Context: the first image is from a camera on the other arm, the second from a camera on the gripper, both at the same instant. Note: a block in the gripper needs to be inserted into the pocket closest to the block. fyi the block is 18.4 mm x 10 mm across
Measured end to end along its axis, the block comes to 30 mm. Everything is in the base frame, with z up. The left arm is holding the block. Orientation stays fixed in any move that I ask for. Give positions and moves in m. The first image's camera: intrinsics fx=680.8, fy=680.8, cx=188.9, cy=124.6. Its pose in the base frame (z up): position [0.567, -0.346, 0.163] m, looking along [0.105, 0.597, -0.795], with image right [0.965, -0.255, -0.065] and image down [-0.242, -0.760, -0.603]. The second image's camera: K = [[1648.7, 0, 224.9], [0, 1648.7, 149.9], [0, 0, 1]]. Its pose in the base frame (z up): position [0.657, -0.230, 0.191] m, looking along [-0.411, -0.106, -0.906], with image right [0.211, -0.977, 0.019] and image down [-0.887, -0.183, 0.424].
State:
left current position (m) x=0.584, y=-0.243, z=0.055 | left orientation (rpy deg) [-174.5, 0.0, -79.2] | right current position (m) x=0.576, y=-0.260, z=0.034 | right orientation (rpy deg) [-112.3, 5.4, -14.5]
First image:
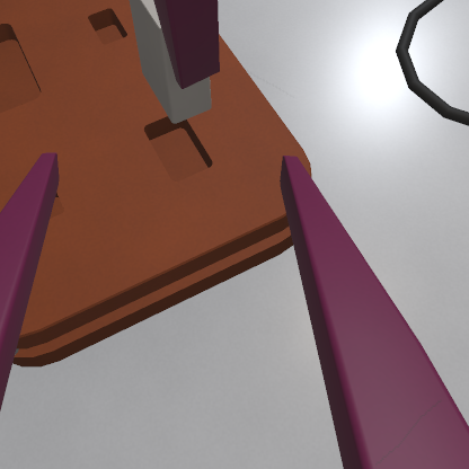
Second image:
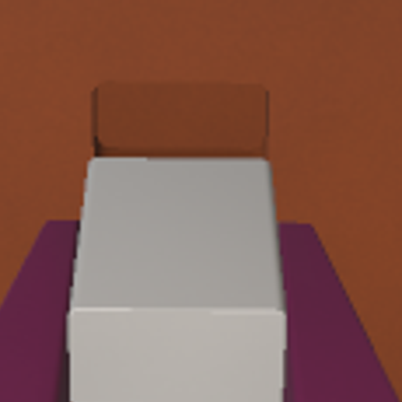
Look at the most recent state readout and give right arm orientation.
[-112.3, 5.4, -14.5]
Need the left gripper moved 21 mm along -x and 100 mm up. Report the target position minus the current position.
x=-0.021, y=0.000, z=0.100
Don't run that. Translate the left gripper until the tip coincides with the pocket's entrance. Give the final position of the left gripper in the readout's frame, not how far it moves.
x=0.582, y=-0.243, z=0.033
